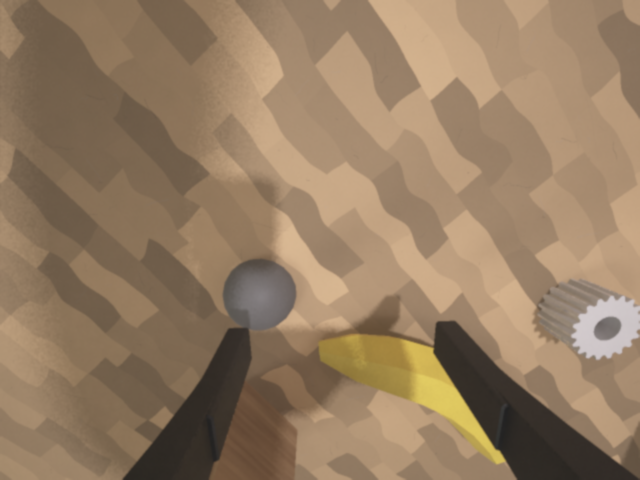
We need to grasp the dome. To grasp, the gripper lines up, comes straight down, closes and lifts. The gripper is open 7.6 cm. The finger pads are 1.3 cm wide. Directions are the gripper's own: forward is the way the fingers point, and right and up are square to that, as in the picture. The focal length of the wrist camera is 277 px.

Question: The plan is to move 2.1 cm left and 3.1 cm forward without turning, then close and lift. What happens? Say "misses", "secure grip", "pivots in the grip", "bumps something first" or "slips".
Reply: slips

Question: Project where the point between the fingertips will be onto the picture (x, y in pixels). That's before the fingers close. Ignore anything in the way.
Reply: (297, 305)

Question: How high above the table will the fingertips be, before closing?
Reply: 1.5 cm

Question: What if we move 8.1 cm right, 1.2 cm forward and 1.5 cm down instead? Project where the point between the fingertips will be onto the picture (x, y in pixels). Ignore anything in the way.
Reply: (510, 347)

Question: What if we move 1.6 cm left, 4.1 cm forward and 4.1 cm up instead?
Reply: (304, 225)

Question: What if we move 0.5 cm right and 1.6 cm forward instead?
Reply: (349, 320)
